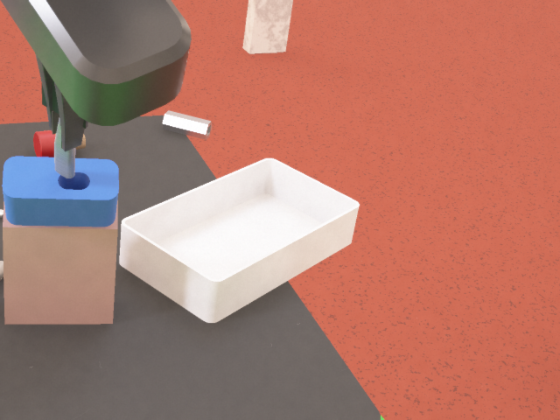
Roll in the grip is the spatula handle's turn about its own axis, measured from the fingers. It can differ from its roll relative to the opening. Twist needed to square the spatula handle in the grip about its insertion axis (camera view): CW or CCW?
CW

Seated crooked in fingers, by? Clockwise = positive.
-28.5°

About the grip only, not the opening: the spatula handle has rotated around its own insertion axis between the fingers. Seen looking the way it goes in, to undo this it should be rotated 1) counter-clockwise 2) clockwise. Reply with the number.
2

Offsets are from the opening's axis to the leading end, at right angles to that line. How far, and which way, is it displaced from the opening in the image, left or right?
6.1 mm left

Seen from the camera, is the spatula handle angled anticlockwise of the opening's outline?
No

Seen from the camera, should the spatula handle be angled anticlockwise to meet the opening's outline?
Yes

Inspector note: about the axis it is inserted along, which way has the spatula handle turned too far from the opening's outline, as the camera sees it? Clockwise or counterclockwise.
clockwise

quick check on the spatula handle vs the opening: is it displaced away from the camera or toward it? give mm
away from the camera, 3.4 mm

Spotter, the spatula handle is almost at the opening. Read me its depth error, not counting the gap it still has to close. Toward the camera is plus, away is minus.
-3.4 mm
